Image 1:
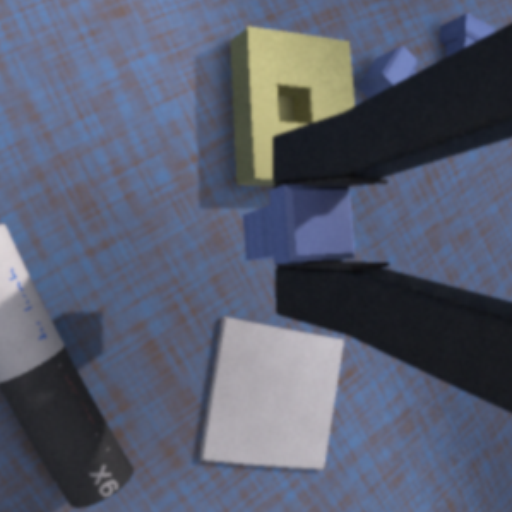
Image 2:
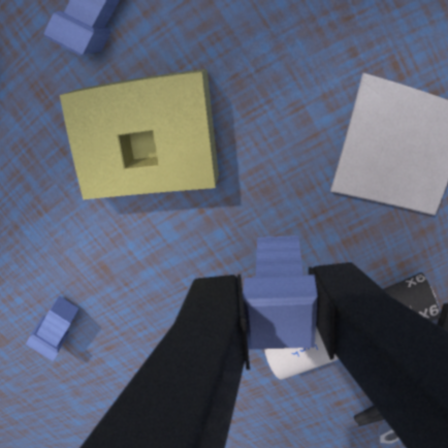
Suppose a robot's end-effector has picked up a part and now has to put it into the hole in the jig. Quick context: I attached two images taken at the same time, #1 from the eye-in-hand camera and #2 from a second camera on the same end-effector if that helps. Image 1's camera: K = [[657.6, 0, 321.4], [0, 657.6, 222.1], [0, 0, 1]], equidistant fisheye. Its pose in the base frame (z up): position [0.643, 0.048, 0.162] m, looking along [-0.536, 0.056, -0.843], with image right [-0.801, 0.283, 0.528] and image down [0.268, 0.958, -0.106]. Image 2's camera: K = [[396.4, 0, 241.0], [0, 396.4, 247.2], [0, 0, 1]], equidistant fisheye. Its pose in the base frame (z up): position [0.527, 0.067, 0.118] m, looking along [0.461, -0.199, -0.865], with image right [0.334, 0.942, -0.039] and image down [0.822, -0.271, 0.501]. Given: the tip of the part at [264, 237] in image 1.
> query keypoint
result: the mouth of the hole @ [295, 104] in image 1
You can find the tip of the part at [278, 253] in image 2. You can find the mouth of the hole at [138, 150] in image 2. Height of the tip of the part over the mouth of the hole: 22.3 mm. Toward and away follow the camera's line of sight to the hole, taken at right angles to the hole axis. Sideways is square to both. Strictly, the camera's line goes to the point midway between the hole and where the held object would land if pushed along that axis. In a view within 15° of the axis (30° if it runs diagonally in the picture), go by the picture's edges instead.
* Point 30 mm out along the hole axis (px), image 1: [357, 72]
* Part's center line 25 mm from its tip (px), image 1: [319, 222]
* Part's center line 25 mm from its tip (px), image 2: [280, 323]
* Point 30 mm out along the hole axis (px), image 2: [101, 189]
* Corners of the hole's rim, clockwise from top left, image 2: [118, 135], [152, 131], [158, 165], [124, 169]
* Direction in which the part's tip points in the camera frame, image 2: [0.06, -0.54, 0.84]
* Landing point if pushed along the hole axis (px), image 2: [275, 214]
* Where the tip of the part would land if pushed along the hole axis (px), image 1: [224, 245]

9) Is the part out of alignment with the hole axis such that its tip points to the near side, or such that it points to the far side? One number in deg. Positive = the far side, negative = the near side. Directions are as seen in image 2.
-3

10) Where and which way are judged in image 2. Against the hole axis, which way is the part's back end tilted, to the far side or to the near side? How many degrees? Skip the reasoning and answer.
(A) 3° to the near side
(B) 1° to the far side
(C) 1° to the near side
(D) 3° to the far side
D

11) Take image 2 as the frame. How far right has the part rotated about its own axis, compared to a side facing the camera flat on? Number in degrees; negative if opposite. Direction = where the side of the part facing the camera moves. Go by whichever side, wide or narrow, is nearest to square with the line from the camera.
0

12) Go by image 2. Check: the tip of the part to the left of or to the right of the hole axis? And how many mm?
Right, 44.2 mm

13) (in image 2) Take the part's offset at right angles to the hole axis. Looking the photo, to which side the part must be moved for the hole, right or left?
Left

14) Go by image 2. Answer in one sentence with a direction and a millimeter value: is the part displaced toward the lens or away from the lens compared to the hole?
It is displaced 5.9 mm away from the lens.

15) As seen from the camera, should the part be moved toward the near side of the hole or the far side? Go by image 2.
near
